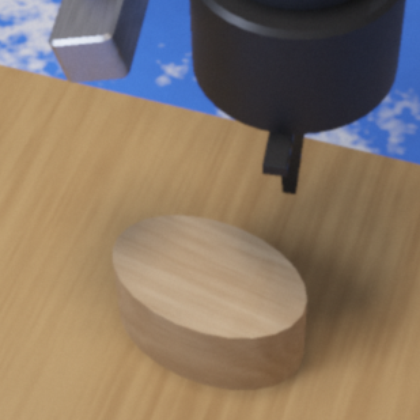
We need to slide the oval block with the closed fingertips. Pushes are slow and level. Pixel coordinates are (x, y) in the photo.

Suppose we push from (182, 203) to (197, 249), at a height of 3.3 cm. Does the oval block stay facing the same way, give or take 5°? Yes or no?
Yes
